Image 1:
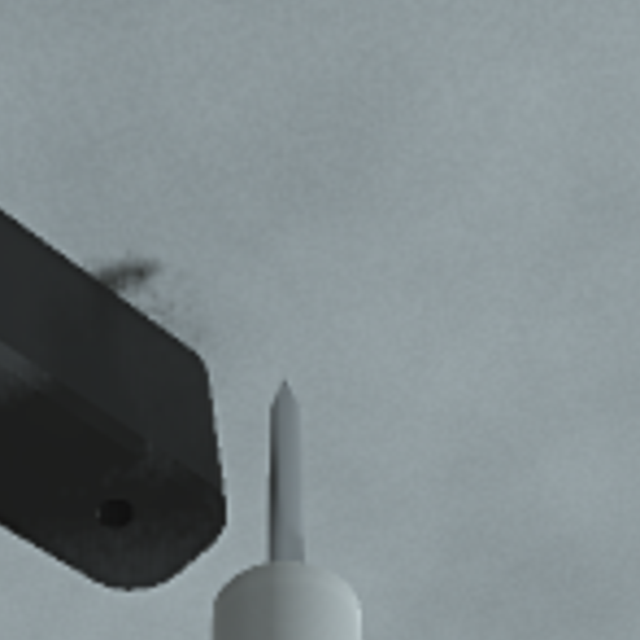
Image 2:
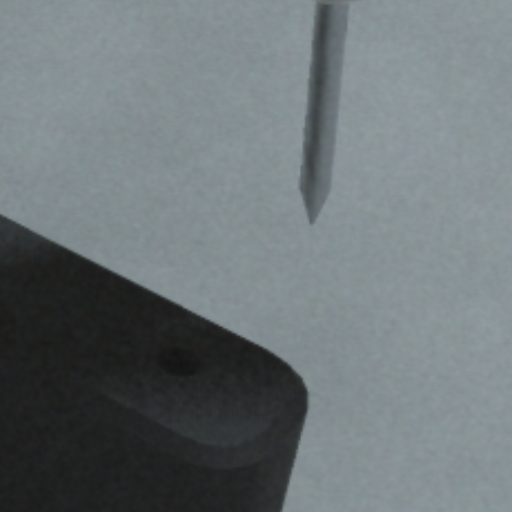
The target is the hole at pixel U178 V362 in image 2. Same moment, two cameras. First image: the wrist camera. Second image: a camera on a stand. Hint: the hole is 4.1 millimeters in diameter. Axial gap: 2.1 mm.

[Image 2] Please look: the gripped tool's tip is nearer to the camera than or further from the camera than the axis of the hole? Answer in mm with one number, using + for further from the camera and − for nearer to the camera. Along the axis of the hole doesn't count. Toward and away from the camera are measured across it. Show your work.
Image 2: tip at (311, 223), hole at (178, 362)
Image 1: tip at (285, 381), hole at (115, 513)
Let g be the gap along the axis, d the offset away from image 2's camera, and s the offset to the right in image 2
s ≈ 9.3 mm
In image 2 it looks 16.1 mm out along the axis: 0.77 g + 0.64 d - 0.01 s = 16.1
In image 1 it looks -12.0 mm out along the axis: 0.66 g - 0.7 d + 0.28 s = -12.0
Solving: g = 2.1 mm, d = 22.8 mm
Answer: 22.8
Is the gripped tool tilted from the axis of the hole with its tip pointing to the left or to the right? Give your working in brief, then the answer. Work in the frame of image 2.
Tip at (311, 223)
20 mm back along its center line: (327, 60)
If it were straight, that would be at (352, 58)
The difference has a component of 24.0 px to the left
At about 10.82 px/mm, that's 24.0 / 10.82 = 2.2 mm
Its tail end leans asin(2.2 / 20) = 6° that way, so its tip points to the right
Answer: right
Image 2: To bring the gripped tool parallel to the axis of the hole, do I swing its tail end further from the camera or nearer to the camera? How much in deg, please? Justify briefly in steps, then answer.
If it were straight, the gripped tool would be seen about 53° from end-on
It's seen about 50° from end-on
Its tail end leans 53 - 50 = 3° nearer to the camera, so its tip points further from the camera
Answer: 3° further
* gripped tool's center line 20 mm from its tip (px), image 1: (286, 520)
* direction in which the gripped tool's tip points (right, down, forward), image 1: [0.02, -0.61, 0.80]
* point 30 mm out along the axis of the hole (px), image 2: (234, 103)
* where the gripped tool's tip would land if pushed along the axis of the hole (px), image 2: (307, 240)
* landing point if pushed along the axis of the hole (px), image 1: (283, 369)
